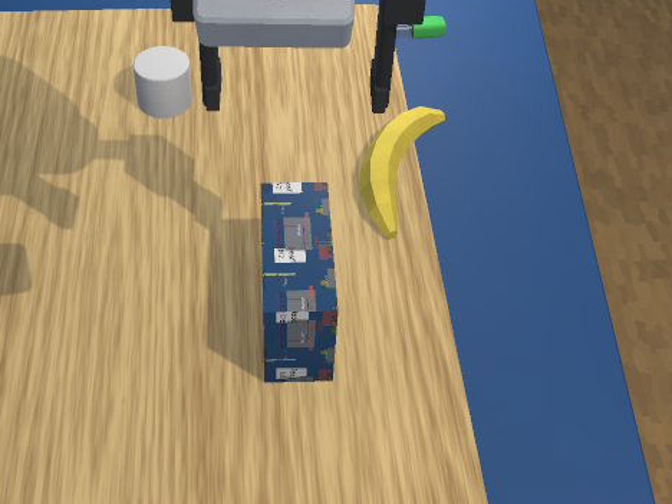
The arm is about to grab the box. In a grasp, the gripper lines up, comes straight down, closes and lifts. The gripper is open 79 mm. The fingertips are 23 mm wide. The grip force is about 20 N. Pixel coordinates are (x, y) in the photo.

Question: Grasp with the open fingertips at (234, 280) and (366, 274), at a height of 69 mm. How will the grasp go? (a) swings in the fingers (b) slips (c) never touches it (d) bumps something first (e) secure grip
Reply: e
